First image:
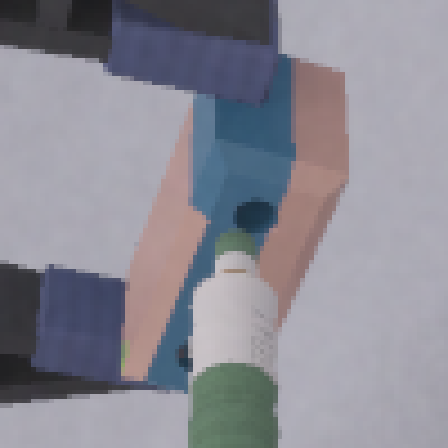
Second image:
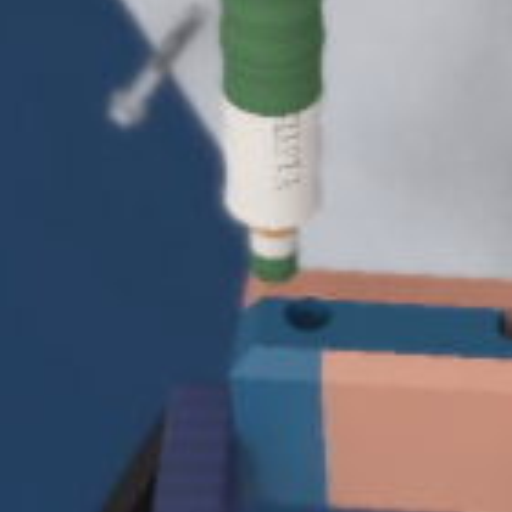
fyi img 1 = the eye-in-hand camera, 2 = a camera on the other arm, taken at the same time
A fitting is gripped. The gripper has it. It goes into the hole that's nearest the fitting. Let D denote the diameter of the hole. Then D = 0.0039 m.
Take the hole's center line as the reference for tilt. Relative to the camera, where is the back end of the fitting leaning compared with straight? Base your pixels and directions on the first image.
Away from the camera
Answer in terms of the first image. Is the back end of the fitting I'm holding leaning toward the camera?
No.
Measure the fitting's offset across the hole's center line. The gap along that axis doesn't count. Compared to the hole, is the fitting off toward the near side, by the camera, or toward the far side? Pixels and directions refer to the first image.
Toward the near side, 3 mm.
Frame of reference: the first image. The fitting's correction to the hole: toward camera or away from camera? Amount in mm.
Away from camera, 3 mm.
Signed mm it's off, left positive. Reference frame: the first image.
2 mm
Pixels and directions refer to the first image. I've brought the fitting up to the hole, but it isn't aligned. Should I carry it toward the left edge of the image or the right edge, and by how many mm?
The right edge, 2 mm
